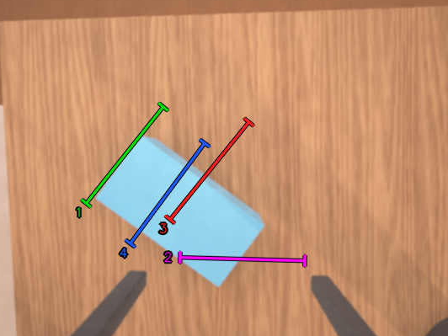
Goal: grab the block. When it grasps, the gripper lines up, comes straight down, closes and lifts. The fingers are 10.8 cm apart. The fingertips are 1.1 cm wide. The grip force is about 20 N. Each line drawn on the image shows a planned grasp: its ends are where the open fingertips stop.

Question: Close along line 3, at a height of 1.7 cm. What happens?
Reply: A finger hits the block on the way in.
